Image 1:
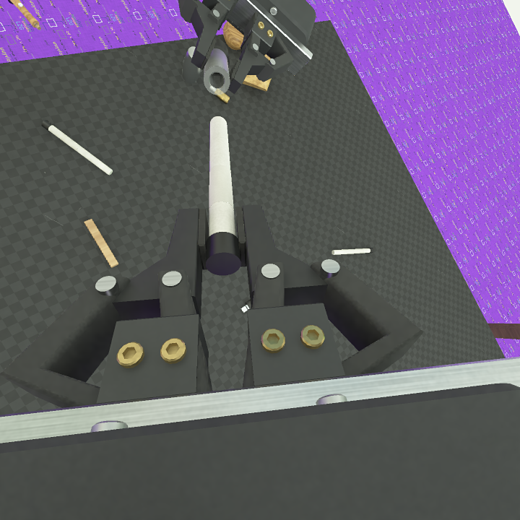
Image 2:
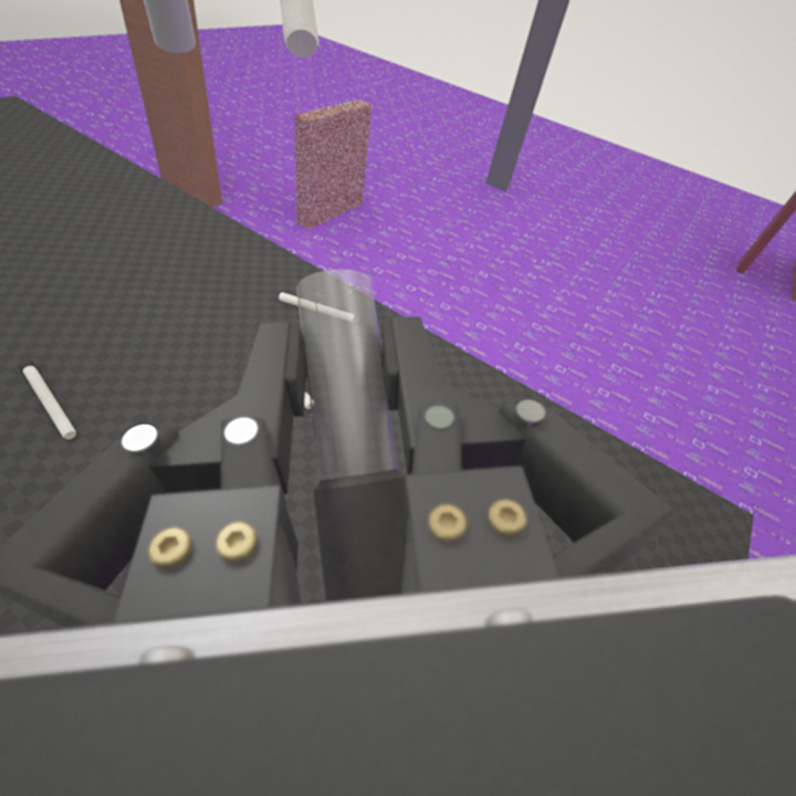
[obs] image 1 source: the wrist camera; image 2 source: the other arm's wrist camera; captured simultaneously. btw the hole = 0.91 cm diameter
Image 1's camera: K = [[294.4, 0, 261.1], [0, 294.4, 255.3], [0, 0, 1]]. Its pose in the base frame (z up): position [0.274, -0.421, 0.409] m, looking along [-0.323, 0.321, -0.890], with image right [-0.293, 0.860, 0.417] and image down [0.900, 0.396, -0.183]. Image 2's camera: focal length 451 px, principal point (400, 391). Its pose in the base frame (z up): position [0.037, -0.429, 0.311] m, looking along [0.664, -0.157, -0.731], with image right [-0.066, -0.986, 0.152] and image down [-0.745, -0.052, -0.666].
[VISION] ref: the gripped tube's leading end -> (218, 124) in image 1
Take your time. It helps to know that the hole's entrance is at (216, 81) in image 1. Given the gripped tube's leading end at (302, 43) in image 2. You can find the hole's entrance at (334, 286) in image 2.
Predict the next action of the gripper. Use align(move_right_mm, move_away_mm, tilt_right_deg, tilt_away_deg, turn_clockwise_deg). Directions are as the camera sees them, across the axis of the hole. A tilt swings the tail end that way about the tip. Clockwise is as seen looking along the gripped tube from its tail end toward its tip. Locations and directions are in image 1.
align(0.0, 0.0, 0, 0, 0)
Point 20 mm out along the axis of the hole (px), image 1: (217, 92)
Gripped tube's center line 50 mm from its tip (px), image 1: (220, 181)
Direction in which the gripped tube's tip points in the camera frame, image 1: [-0.11, -0.73, 0.67]
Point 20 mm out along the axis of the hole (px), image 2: (323, 204)
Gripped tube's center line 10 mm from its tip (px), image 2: (297, 9)
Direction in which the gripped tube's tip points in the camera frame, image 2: [0.15, 0.98, -0.16]
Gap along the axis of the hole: 63 mm
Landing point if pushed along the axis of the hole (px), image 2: (334, 286)
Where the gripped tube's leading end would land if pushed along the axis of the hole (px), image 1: (216, 81)
